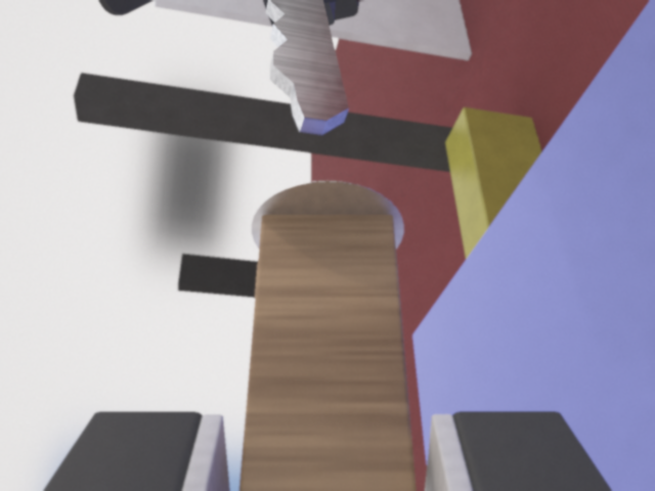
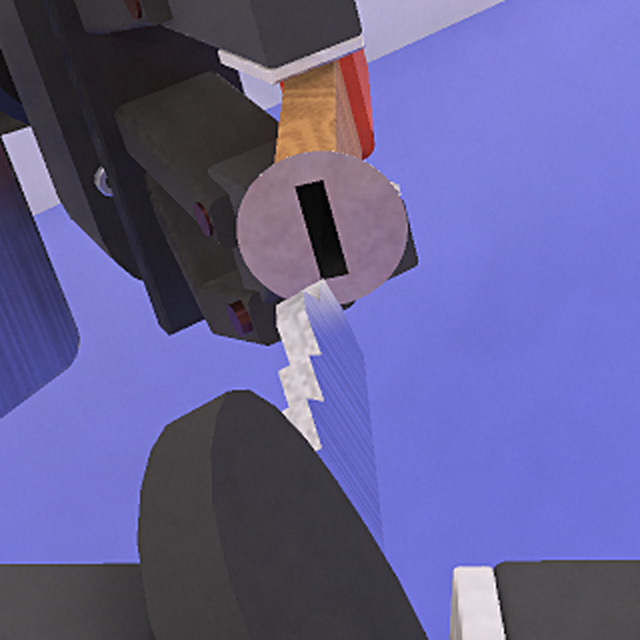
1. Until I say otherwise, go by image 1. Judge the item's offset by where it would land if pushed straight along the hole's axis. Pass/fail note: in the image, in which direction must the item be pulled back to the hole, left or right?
Right
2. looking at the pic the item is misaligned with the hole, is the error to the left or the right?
to the left
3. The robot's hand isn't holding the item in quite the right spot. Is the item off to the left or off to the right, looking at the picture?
It's off to the left.
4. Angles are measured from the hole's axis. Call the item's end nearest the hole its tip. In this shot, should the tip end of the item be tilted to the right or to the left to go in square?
It should be tilted to the left.
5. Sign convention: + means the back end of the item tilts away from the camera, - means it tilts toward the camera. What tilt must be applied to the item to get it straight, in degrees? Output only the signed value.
-3.0
